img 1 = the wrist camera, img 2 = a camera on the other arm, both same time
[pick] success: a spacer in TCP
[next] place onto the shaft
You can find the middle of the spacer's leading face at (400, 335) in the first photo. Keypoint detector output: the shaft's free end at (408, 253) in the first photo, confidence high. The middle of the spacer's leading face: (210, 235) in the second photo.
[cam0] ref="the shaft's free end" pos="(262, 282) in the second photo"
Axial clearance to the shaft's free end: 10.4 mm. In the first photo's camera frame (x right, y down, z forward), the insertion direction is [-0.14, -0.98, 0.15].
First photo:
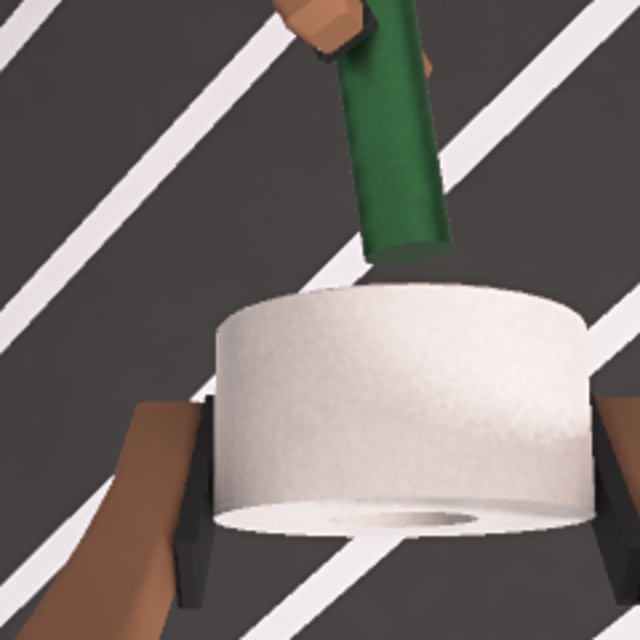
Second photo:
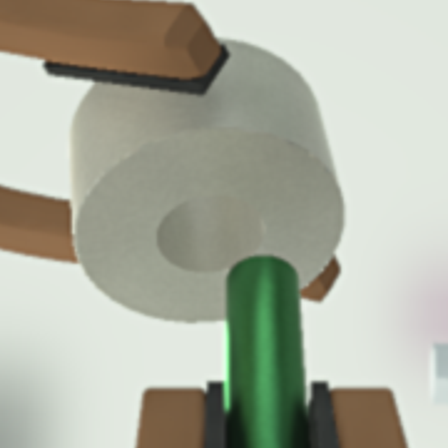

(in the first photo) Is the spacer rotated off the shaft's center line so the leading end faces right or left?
right

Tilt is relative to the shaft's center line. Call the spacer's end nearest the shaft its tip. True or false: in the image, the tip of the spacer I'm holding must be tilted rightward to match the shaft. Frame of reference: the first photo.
False
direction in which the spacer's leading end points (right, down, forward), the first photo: [-0.01, -0.98, 0.22]

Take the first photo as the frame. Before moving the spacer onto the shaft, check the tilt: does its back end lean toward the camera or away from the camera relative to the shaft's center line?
toward

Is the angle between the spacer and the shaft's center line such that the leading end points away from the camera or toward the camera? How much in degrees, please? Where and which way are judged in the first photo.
away, 5 deg
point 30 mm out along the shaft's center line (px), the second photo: (258, 153)
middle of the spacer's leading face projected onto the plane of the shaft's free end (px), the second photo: (210, 283)
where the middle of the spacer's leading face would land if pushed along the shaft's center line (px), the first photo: (386, 242)

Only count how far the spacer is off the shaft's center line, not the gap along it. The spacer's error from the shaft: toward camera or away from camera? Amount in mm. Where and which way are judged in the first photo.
Toward camera, 6.9 mm.

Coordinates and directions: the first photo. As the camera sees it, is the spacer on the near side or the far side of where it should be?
the near side
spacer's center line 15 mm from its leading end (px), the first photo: (402, 472)
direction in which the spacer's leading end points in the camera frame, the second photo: [0.12, 0.77, -0.63]

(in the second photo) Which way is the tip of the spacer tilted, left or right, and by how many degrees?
Right, 7 degrees

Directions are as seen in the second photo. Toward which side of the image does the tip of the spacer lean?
Right
